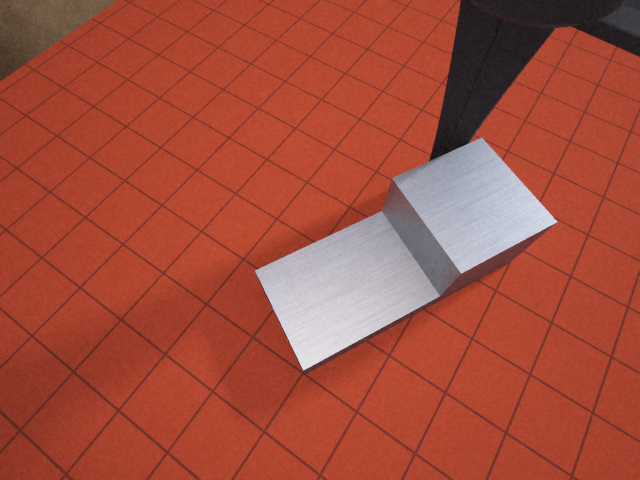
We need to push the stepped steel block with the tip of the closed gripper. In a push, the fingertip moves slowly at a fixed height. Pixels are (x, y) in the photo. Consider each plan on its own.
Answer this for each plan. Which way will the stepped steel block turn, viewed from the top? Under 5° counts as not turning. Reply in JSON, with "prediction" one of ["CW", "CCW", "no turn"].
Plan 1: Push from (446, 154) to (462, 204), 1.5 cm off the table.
{"prediction": "CW"}
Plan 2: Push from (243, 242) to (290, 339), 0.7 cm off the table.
{"prediction": "CCW"}
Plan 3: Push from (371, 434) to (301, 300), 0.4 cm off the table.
{"prediction": "CW"}
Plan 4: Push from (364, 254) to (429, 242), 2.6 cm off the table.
{"prediction": "no turn"}
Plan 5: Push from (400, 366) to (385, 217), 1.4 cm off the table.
{"prediction": "CW"}
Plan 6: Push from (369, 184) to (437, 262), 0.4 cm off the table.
{"prediction": "CW"}
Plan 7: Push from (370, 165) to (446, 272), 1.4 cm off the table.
{"prediction": "CW"}
